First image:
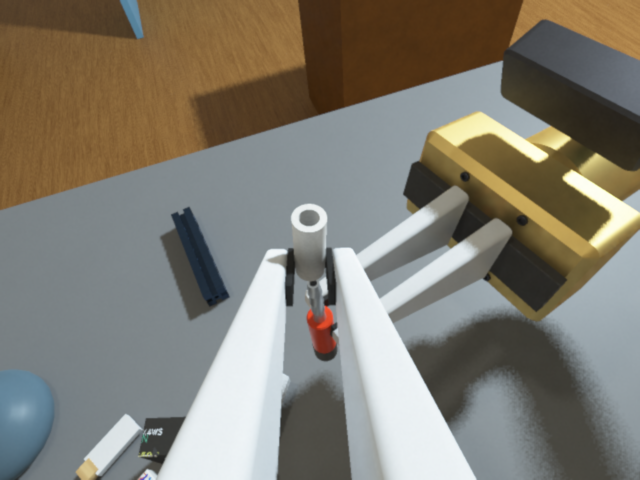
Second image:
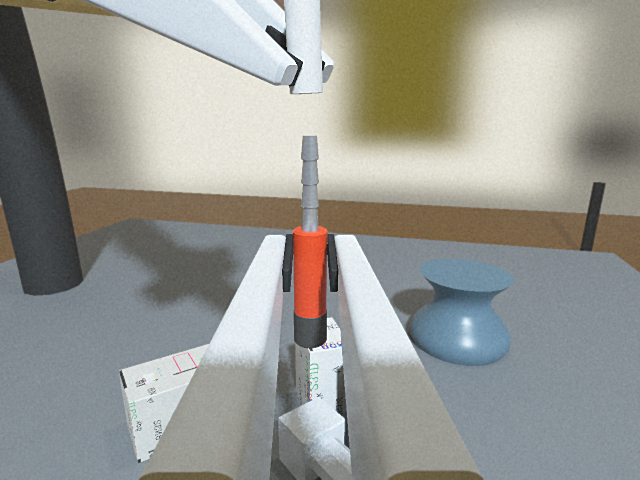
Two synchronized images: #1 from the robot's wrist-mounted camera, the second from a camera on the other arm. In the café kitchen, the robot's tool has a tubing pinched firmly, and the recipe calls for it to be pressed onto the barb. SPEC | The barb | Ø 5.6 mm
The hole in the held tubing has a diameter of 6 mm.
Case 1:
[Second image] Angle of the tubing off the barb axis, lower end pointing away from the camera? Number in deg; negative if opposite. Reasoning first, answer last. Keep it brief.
Lower end at [306, 93]
20 mm back along its center line: [302, 15]
If it were straight, that would be at [305, 16]
The difference has a component of 1.2 px nearer to the camera
At about 0.83 px/mm, that's 1.2 / 0.83 = 1.4 mm
Its tail end leans asin(1.4 / 20) = 4° that way, so its lower end points further from the camera
Answer: +4
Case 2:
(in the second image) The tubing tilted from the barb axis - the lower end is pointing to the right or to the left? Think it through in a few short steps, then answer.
Lower end at [306, 93]
20 mm back along its center line: [302, 15]
If it were straight, that would be at [305, 16]
The difference has a component of 3.2 px to the left
At about 3.65 px/mm, that's 3.2 / 3.65 = 0.9 mm
Its tail end leans asin(0.9 / 20) = 3° that way, so its lower end points to the right
Answer: right
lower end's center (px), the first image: [310, 268]
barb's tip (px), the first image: [313, 282]
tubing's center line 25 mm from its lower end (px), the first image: [309, 222]
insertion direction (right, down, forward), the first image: [0.09, 0.57, 0.82]
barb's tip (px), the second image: [309, 135]
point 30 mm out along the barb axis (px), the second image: [309, 23]
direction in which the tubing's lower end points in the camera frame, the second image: [0.04, 0.93, 0.36]
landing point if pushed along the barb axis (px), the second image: [306, 135]
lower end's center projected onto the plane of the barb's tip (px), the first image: [313, 285]
